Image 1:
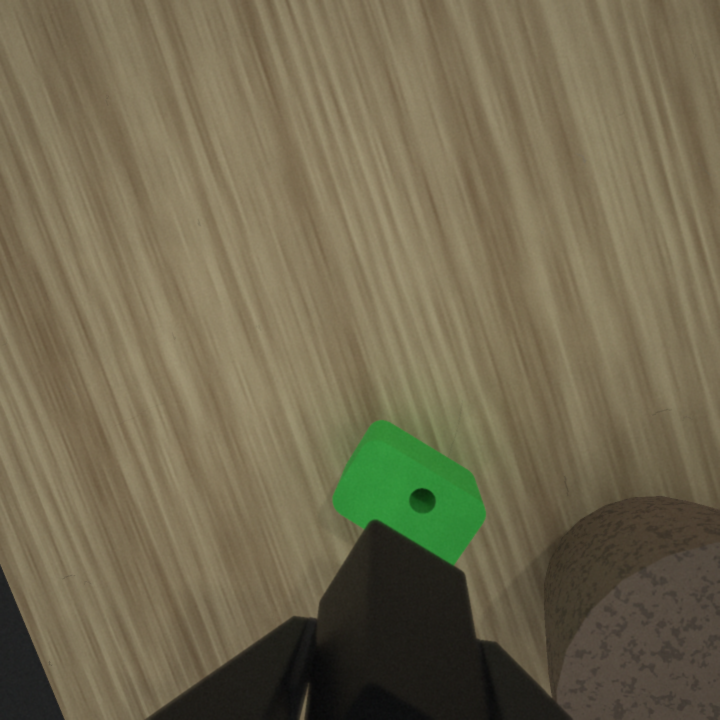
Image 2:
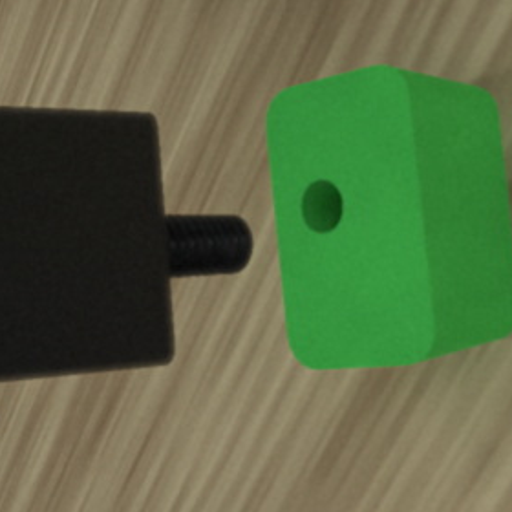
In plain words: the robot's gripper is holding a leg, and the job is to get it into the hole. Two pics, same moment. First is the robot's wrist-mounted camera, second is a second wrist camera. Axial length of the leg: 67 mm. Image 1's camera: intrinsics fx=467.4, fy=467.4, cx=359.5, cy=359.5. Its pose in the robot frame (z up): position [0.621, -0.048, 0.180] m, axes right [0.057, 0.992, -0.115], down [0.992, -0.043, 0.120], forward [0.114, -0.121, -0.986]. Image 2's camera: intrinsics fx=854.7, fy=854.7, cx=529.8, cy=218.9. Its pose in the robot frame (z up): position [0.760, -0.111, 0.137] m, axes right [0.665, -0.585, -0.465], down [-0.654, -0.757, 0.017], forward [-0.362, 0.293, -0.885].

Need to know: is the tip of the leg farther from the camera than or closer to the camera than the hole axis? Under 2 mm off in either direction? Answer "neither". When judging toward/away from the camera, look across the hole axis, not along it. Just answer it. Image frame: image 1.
farther

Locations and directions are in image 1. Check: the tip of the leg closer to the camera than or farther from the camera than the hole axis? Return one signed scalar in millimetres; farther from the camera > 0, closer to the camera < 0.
+4.2

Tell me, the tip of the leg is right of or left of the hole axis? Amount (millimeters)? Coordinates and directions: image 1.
left, 9.2 mm

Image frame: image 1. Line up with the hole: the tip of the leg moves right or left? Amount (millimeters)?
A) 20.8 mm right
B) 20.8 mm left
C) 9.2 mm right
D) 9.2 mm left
C

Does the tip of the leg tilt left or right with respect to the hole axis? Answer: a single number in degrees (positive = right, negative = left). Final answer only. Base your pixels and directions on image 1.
-3

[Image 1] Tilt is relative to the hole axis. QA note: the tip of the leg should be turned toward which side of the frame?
Right

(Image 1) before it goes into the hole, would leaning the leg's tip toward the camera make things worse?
no

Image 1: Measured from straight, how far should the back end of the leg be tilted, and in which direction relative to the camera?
3°, away from the camera
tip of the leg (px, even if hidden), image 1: (390, 552)
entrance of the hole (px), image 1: (422, 500)
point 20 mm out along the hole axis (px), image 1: (423, 529)
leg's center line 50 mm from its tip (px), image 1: (393, 688)
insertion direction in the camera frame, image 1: [0.11, -0.12, 0.99]
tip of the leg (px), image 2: (234, 244)
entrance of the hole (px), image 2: (321, 206)
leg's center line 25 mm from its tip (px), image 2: (42, 250)
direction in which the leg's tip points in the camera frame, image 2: [0.53, 0.00, 0.85]
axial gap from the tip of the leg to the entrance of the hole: 27.0 mm
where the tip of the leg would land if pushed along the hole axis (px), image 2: (364, 236)
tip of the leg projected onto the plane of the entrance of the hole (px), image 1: (394, 510)
